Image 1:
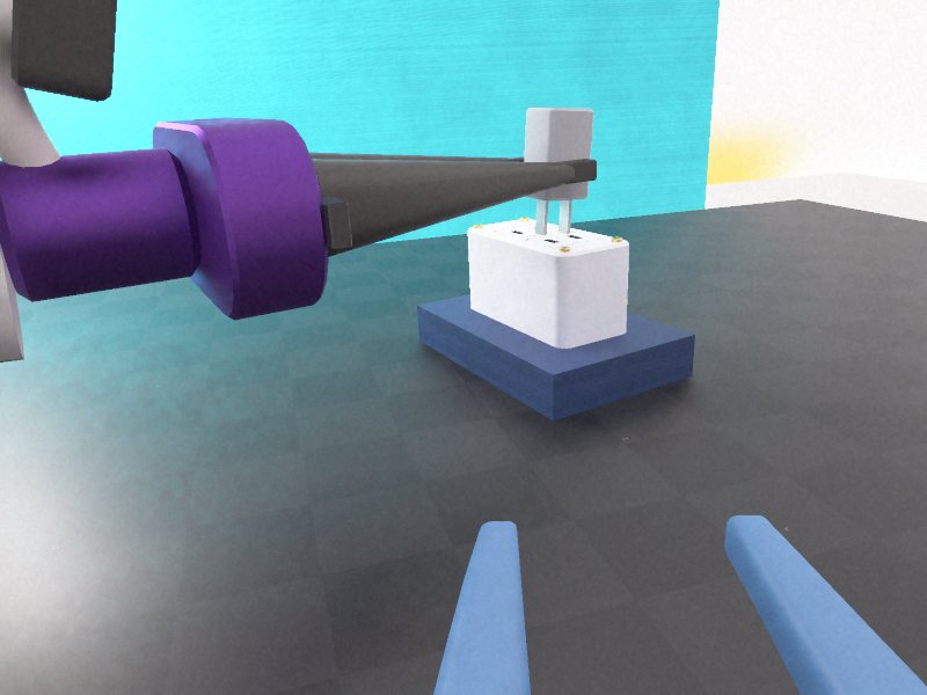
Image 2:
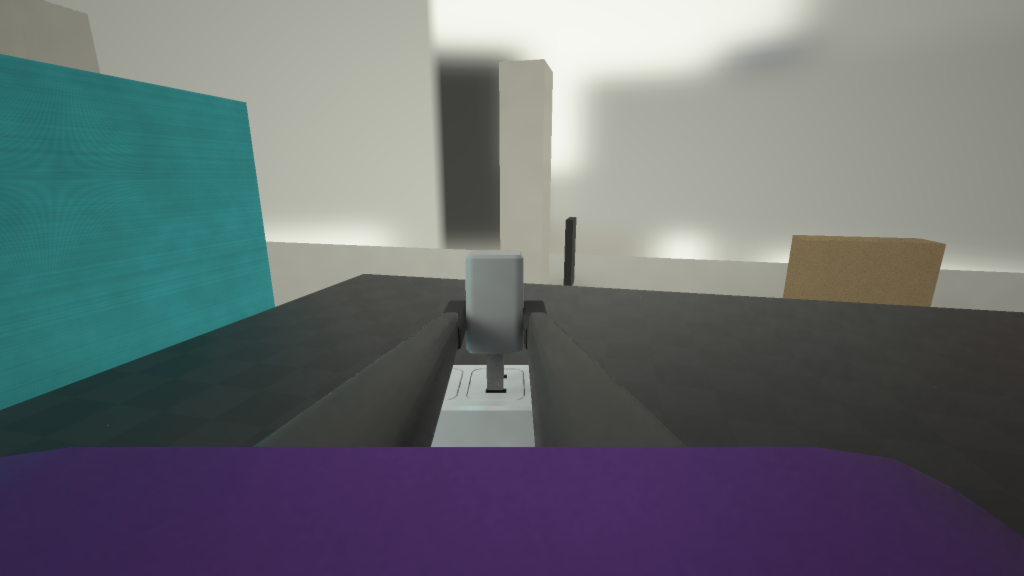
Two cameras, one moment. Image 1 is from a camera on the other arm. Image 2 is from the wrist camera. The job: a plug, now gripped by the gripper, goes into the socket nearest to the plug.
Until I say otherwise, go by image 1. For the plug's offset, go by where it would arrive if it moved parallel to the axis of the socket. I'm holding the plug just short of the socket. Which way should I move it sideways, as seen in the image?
Right.
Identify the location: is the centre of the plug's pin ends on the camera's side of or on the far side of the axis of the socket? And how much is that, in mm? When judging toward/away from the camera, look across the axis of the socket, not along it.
camera's side, 3 mm
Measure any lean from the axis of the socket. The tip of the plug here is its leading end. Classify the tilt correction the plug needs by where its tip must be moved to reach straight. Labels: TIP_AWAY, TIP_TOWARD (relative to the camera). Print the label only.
TIP_AWAY
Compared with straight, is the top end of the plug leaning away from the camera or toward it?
Away
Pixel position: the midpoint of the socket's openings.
(563, 239)
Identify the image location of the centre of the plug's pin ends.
(552, 233)
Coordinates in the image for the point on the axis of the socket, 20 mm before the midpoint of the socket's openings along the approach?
(563, 193)
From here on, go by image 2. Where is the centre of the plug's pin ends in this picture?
(495, 382)
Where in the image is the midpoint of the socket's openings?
(496, 383)
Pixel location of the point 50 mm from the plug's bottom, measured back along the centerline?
(495, 257)
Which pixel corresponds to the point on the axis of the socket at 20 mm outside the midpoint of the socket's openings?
(496, 337)
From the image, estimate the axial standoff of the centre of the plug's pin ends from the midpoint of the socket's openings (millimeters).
3 mm
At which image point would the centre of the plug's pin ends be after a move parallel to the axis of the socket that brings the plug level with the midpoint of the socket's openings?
(495, 389)
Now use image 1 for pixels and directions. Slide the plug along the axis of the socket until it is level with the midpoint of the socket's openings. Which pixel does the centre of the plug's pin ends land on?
(552, 240)
